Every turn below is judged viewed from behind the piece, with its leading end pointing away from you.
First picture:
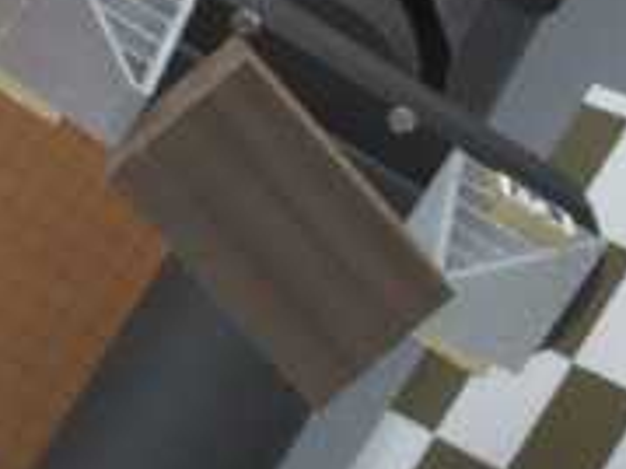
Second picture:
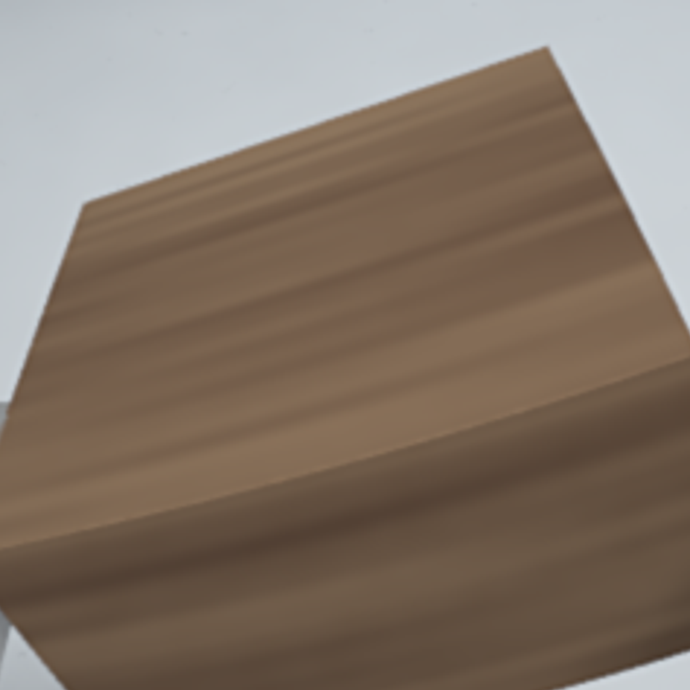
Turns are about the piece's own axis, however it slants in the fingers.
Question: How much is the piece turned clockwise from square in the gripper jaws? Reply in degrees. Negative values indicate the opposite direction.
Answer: -17.1
